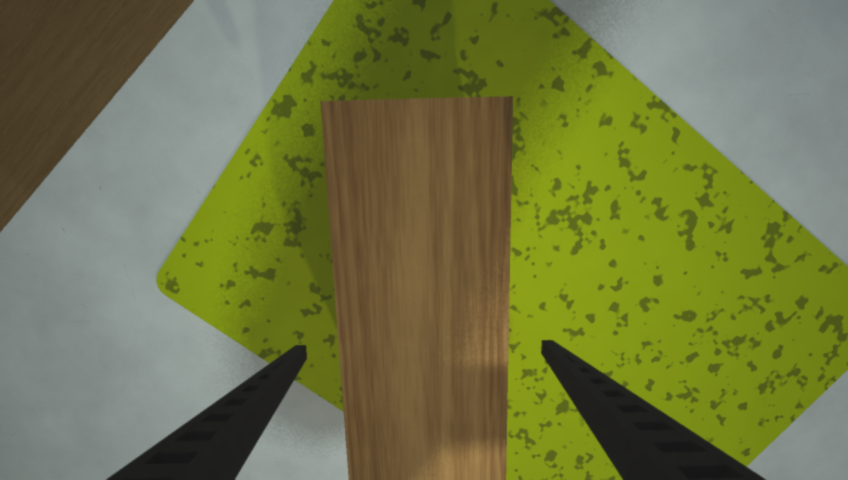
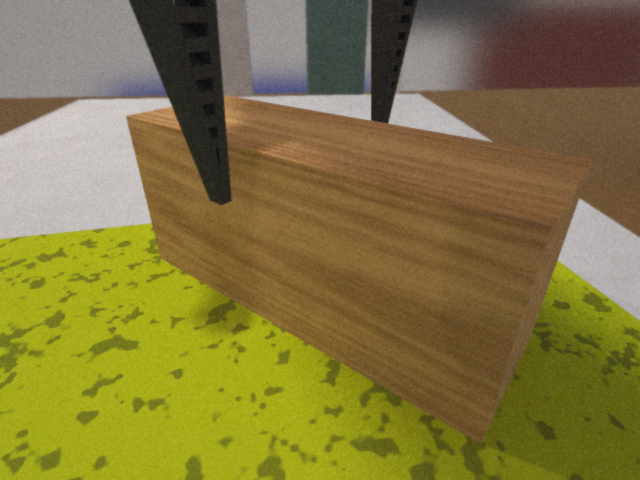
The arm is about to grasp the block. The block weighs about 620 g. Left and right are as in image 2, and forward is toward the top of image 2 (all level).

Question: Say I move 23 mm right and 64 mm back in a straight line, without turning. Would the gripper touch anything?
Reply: Yes.
